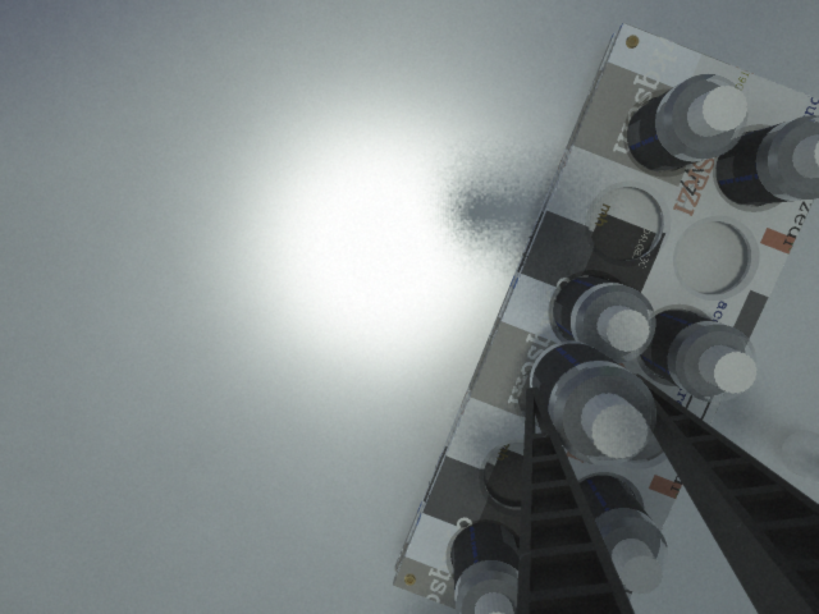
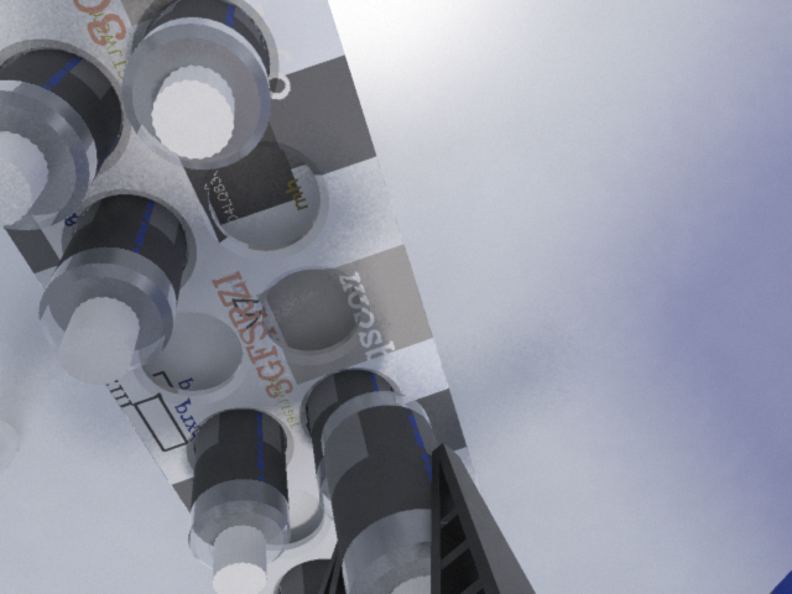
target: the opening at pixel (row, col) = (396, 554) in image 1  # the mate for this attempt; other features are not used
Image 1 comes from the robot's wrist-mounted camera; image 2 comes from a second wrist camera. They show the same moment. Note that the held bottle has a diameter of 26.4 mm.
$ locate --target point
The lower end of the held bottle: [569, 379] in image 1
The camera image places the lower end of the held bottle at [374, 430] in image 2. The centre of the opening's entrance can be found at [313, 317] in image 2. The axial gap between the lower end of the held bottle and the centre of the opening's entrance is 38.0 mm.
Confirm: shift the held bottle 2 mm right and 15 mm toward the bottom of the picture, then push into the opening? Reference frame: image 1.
Yes. It's already straight, so go ahead.
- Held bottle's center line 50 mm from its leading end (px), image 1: [608, 419]
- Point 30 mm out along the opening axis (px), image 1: [570, 418]
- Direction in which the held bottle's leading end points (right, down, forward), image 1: [0.05, -0.09, 0.99]
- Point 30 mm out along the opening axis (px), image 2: [323, 379]
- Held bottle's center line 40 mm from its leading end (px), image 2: [410, 562]
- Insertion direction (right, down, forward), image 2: [-0.18, -0.49, 0.85]
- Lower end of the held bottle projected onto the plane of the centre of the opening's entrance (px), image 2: [354, 345]
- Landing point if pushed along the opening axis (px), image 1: [549, 357]
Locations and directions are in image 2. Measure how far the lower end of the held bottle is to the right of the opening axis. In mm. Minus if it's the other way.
10
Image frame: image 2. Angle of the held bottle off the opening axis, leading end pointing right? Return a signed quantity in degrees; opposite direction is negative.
-1
